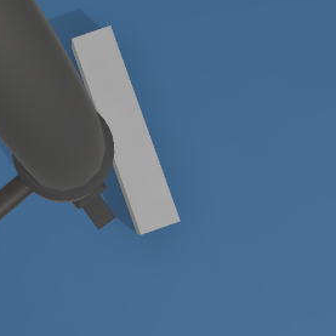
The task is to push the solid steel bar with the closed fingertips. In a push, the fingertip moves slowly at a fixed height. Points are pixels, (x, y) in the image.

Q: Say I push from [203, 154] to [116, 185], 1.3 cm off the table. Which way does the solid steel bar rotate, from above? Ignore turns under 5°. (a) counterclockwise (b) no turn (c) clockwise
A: c
